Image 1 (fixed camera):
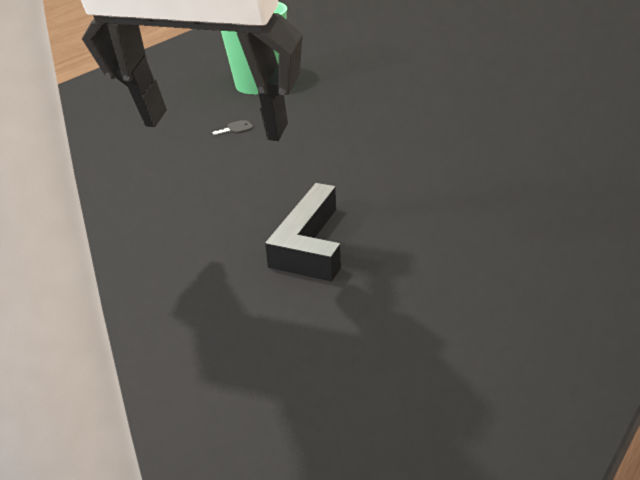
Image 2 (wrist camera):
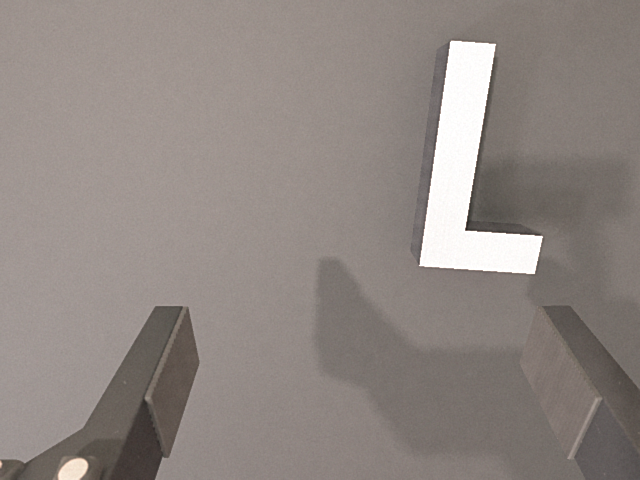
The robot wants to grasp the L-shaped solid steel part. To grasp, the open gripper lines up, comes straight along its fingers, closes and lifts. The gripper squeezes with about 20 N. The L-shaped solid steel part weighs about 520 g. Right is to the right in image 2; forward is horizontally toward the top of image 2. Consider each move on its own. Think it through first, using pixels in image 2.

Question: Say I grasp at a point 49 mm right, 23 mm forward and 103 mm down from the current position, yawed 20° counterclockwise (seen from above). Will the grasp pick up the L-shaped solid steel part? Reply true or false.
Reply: Open fingertips: (354, 223) and (538, 159)
Their height above the table: 16 mm
Way in: clear.
The fingers overlap it by 12 mm from their tips.
Width at the pads: 30 mm
Once gripped, the pads press on it head-on.
Weight: about 520 g
Center of mass: (459, 183)
The pads can hold that.
Answer: true

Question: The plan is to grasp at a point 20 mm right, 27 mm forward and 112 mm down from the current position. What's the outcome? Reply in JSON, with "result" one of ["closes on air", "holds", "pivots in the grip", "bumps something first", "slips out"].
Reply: Open fingertips: (292, 181) and (475, 180)
Their height above the table: 6 mm
Way in: clear.
The fingers overlap it by 22 mm from their tips.
Width at the pads: 18 mm
Once gripped, the pads press on it head-on.
Weight: about 520 g
Center of mass: (459, 183)
The pads can hold that.
Answer: {"result": "holds"}

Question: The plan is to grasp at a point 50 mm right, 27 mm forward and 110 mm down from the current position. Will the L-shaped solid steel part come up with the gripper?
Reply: Open fingertips: (351, 180) and (536, 181)
Their height above the table: 9 mm
Way in: clear.
The fingers overlap it by 19 mm from their tips.
Width at the pads: 20 mm
Once gripped, the pads press on it head-on.
Weight: about 520 g
Center of mass: (459, 183)
The pads can hold that.
Answer: Yes

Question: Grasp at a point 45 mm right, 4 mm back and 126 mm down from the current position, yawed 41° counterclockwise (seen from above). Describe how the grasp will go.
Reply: Open fingertips: (358, 283) and (492, 178)
Their height above the table: -7 mm
Way in: a finger hits the table at (513, 195).
Answer: A finger hits the table on the way in.

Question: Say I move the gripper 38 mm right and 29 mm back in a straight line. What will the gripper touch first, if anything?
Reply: Path of the gripper's tip: (360, 335) to (486, 424)
Height above the table: 119 mm to 119 mm
Nothing is in the way.
Answer: Nothing

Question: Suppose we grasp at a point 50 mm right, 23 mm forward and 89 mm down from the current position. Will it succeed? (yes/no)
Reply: Open fingertips: (353, 197) and (556, 197)
Their height above the table: 30 mm
Way in: clear.
Between the pads: nothing. They close 3 mm short of it.
Answer: no

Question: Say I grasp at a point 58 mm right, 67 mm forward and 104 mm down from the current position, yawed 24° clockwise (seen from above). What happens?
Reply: Open fingertips: (381, 54) and (557, 140)
Their height above the table: 15 mm
Way in: clear.
The fingers overlap it by 13 mm from their tips.
Width at the pads: 25 mm
Once gripped, the pads press on it head-on.
Weight: about 520 g
Center of mass: (459, 183)
The pads can hold that.
Answer: It's held firmly, and lifts cleanly.

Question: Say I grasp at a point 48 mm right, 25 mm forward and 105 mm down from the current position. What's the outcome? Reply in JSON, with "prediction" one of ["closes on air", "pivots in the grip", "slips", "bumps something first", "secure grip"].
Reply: Open fingertips: (348, 187) and (537, 186)
Their height above the table: 14 mm
Way in: clear.
The fingers overlap it by 14 mm from their tips.
Width at the pads: 20 mm
Once gripped, the pads press on it head-on.
Weight: about 520 g
Center of mass: (459, 183)
The pads can hold that.
Answer: {"prediction": "secure grip"}
